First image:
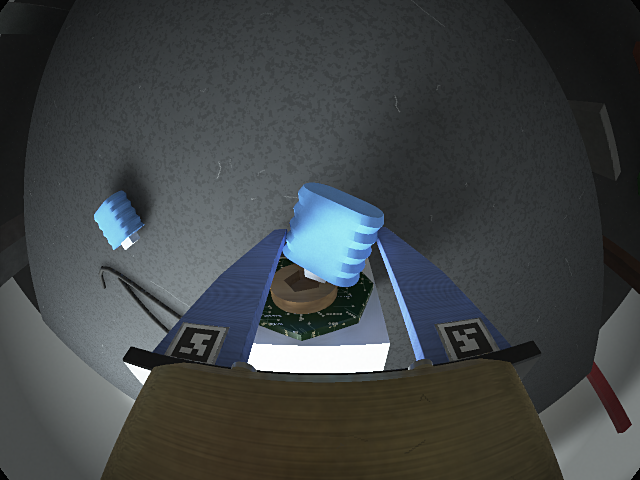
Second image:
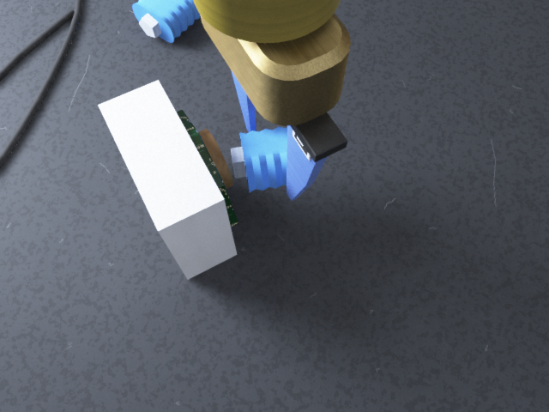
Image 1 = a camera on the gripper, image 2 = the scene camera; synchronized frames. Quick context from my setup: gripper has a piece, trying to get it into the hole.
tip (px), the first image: x=317, y=272
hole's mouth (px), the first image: x=303, y=280
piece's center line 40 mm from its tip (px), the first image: x=339, y=209
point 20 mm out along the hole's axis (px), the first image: x=300, y=250
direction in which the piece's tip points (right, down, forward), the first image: [-0.29, 0.85, 0.43]
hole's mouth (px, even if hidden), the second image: x=219, y=157
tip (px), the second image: x=232, y=163
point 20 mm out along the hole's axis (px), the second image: x=246, y=144
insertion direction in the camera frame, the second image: [-0.88, 0.44, -0.20]
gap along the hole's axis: 5.7 mm
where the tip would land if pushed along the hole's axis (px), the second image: x=224, y=167
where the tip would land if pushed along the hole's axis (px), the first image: x=317, y=280
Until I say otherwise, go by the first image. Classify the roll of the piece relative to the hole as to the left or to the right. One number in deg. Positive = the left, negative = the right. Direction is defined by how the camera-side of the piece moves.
26.1
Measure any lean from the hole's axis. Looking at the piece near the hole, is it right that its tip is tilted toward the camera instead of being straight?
No
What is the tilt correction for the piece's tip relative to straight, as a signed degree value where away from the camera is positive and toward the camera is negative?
-2.2°
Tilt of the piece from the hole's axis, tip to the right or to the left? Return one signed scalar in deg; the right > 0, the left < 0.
-18.9
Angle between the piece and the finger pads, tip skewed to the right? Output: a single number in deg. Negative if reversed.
-19.0
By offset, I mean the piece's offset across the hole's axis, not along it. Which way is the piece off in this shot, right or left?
It's off to the right.
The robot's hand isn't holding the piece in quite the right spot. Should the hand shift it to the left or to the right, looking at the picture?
It should shift it to the left.
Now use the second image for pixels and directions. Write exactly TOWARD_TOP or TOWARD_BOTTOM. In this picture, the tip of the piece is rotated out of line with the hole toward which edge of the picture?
TOWARD_TOP
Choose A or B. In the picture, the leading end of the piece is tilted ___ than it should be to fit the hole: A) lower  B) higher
B
